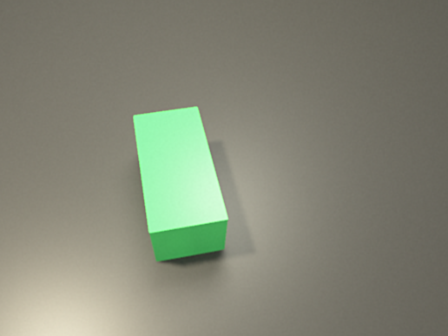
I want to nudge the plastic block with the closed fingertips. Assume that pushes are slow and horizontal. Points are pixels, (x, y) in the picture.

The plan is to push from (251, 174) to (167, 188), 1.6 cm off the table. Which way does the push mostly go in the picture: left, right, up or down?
left

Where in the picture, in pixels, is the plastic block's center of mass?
(177, 180)

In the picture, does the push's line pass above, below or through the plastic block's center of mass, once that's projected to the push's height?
Through it

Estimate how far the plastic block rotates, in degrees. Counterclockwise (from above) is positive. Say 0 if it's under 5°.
0
